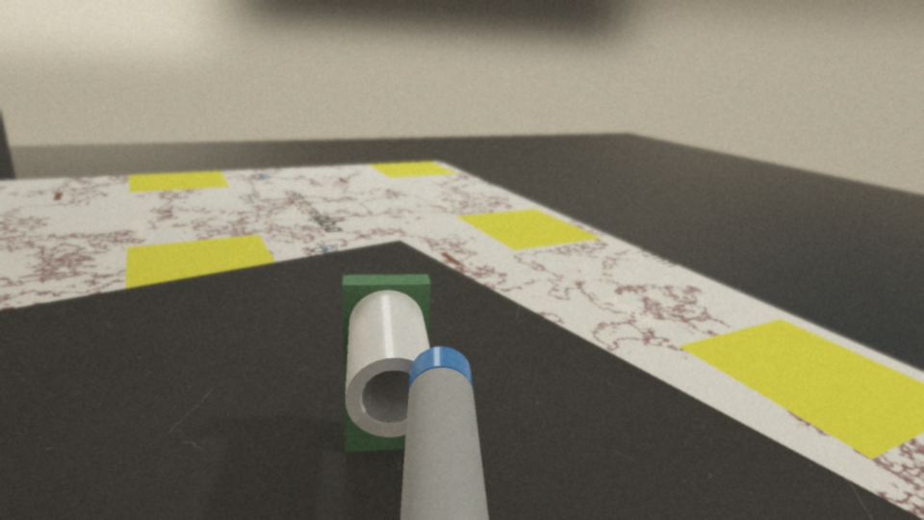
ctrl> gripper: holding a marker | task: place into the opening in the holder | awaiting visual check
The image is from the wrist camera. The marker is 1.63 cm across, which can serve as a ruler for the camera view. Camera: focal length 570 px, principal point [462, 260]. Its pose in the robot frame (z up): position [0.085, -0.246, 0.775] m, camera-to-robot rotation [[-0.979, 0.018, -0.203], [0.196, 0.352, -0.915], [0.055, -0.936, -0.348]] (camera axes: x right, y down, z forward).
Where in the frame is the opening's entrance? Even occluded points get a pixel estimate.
[392, 398]
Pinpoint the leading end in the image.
[440, 371]
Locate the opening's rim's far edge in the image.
[397, 423]
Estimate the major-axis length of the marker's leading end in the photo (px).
53 px
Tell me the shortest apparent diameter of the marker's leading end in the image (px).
46 px
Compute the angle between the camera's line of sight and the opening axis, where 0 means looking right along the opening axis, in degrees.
34°
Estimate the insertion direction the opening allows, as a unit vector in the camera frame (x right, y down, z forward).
[-0.16, -0.35, 0.92]
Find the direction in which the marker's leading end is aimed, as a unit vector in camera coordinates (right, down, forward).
[-0.05, -0.34, 0.94]
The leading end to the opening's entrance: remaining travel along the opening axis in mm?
1 mm
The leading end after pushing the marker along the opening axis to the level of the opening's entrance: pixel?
[439, 369]
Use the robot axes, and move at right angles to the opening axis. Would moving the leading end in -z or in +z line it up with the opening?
-z
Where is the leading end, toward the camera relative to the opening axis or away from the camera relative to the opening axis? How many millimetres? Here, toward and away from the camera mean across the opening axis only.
Toward, 6 mm
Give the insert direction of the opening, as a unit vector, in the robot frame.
[-0.04, -1.00, 0.00]
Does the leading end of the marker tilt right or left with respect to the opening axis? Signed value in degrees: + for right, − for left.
6
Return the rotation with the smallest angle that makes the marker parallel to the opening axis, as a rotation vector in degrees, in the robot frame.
[0, 0, 6]
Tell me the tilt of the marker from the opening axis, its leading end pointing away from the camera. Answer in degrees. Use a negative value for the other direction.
1
